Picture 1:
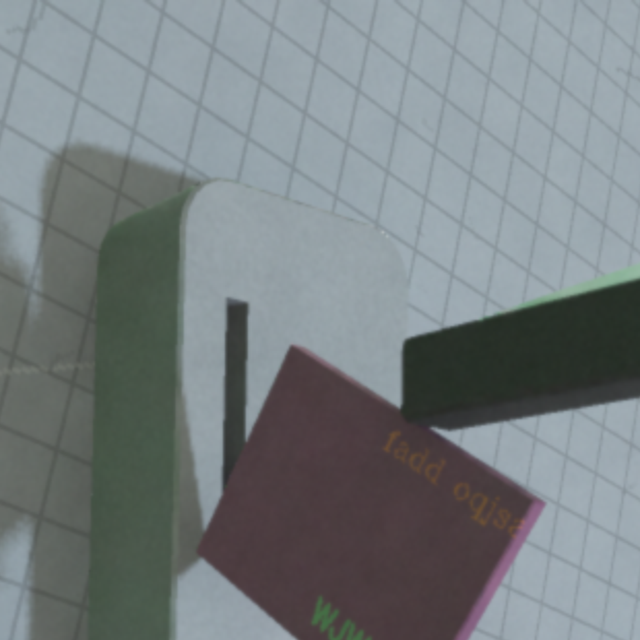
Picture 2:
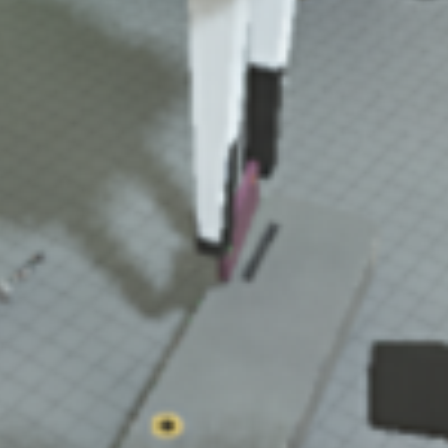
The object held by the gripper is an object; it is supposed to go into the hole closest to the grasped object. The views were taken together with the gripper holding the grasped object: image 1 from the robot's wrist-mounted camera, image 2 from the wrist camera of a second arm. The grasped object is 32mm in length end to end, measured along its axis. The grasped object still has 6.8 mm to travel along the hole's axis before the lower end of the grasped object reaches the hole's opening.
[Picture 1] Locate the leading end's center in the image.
(247, 452)

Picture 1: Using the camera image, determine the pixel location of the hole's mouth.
(234, 412)

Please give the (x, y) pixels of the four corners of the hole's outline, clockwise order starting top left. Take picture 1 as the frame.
(226, 296), (248, 302), (243, 528), (221, 525)

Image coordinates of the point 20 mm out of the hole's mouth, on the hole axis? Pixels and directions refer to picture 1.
(367, 382)

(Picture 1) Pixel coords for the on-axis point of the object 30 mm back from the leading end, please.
(456, 609)

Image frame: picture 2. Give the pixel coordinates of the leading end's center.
(240, 241)

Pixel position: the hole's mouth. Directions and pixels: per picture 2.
(260, 251)

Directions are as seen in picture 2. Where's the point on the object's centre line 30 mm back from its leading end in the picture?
(236, 209)

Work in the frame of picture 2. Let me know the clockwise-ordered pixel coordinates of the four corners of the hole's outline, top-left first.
(269, 222), (280, 225), (250, 282), (238, 279)

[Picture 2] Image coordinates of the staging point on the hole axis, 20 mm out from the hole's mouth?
(264, 193)

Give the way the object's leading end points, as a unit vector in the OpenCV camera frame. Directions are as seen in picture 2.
[0.11, 0.27, 0.96]

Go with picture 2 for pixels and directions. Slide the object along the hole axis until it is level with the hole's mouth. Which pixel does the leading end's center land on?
(239, 260)

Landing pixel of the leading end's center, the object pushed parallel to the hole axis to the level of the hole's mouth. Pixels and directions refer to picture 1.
(206, 459)

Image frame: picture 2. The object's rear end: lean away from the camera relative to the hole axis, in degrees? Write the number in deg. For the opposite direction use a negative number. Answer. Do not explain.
-34.7

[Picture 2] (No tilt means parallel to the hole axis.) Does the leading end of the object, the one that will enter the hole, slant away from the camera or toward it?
away

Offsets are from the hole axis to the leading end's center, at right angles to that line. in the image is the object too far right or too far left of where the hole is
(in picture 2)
too far left

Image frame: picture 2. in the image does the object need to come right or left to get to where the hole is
right

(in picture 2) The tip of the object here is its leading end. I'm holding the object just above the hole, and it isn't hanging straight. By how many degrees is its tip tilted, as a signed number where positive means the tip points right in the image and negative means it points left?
2.2°

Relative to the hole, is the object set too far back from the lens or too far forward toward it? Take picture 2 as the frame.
Too far forward toward the lens, 4.2 mm.

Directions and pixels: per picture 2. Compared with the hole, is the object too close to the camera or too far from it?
Too close

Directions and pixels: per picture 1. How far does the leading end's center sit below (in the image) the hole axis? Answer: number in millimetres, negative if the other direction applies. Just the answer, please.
4.3

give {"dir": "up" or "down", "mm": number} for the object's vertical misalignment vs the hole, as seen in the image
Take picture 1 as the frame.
{"dir": "down", "mm": 4.3}
